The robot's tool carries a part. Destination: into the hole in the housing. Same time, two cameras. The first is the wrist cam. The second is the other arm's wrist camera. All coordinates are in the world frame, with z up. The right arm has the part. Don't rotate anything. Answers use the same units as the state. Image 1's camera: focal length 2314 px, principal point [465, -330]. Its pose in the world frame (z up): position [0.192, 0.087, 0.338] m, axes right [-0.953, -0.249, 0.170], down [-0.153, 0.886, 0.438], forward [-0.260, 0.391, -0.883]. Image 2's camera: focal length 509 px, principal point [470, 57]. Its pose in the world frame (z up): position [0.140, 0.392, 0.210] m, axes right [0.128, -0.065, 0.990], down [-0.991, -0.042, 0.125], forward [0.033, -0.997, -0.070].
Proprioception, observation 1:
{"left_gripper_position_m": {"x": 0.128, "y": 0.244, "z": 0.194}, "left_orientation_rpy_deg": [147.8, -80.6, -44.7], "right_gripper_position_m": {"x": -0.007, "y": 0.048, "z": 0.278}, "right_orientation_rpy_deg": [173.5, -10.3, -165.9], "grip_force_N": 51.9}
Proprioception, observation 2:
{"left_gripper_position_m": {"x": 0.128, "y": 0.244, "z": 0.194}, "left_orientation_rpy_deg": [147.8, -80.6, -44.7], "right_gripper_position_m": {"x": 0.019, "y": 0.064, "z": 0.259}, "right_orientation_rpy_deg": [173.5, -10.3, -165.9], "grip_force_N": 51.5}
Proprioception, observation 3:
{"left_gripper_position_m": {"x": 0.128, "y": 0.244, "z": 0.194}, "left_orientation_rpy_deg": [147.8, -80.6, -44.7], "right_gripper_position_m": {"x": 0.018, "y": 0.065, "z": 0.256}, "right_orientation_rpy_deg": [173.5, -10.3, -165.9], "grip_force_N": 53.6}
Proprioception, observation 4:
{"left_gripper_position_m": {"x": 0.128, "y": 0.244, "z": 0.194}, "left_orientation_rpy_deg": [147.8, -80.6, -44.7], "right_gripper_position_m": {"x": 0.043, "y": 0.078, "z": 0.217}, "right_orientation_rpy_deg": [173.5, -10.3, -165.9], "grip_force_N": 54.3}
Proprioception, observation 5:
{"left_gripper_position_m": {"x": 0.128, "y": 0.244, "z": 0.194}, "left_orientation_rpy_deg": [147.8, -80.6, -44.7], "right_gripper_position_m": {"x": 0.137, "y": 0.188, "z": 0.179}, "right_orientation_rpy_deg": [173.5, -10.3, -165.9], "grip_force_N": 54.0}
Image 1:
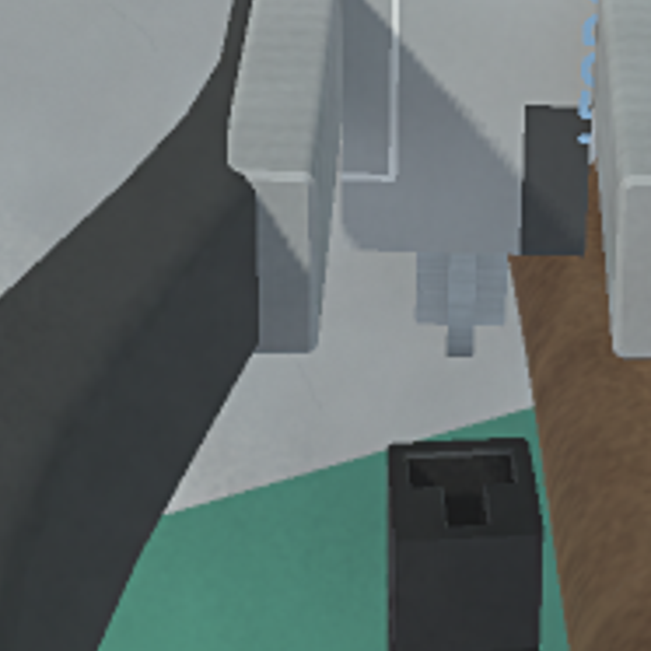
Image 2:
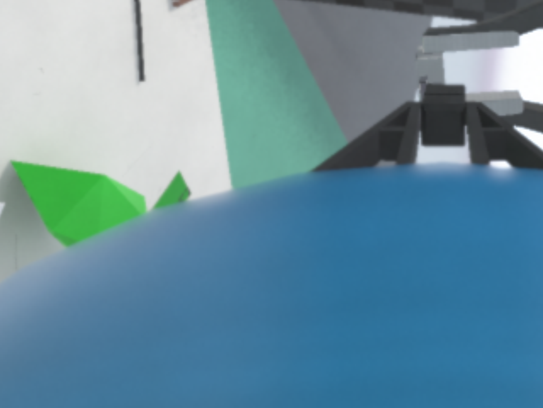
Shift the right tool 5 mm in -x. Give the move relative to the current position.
{"x": -0.005, "y": 0.000, "z": 0.000}
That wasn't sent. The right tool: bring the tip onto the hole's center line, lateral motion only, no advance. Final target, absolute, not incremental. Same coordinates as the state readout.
{"x": 0.138, "y": 0.188, "z": 0.184}
